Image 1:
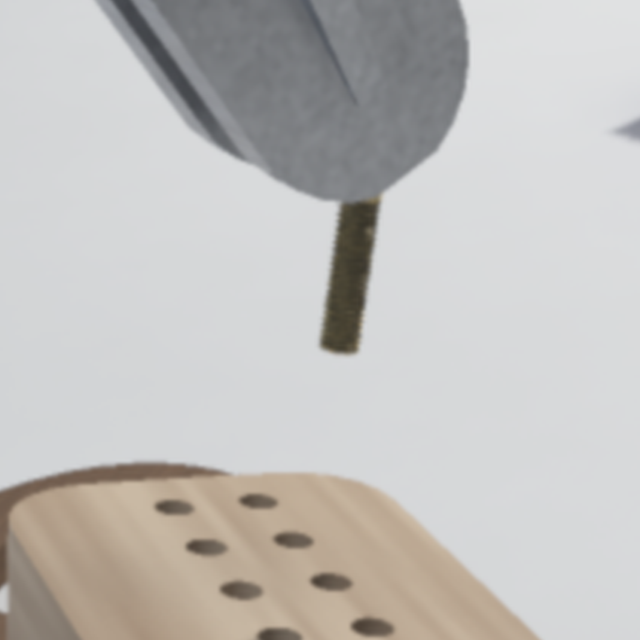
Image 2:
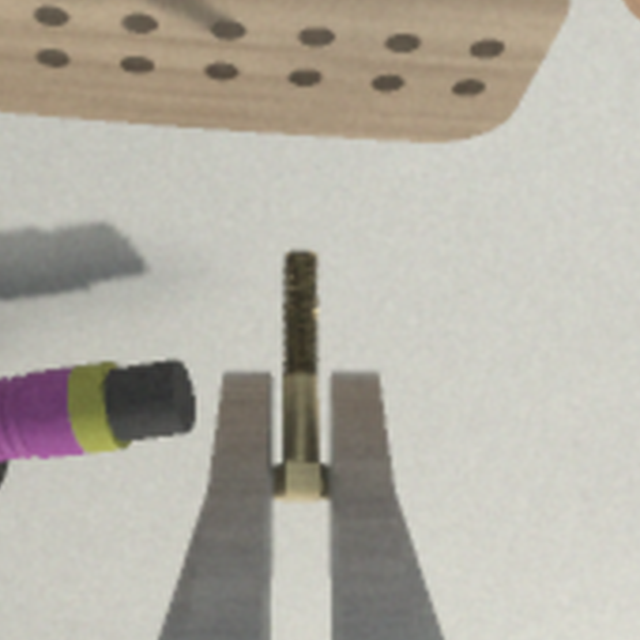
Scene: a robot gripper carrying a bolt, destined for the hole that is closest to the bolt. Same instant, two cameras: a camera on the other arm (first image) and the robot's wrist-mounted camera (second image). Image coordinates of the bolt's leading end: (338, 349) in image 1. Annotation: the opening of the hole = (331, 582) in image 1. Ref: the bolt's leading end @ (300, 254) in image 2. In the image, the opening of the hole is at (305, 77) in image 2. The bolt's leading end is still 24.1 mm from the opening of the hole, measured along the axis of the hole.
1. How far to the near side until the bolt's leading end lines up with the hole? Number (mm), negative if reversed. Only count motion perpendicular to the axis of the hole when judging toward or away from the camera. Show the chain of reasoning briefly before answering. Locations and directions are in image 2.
Image 2: tip at (300, 254), hole at (305, 77)
Image 1: tip at (338, 349), hole at (331, 582)
Let g be the gap along the axis, d the offset away from image 2's camera, and s the offset to the right in image 2
s ≈ -0.5 mm
In image 2 it looks 19.8 mm out along the axis: 0.86 g + 0.51 d = 19.8
In image 1 it looks -1.3 mm across the axis (right is positive): 0.85 d - 0.53 s = -1.3
Solving: g = 24.1 mm, d = -1.8 mm
Answer: -1.8
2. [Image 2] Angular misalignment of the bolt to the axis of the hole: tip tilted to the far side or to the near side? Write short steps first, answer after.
If it were straight, the bolt would be seen about 67° from end-on
It's seen about 71° from end-on
Its back end leans 71 - 67 = 4° to the far side, so its tip points to the near side
Answer: near side
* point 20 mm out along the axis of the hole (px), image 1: (348, 388)
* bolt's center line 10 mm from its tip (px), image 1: (354, 242)
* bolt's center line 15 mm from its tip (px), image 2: (300, 385)
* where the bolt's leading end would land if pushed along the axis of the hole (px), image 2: (300, 70)
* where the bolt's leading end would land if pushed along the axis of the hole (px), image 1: (317, 586)
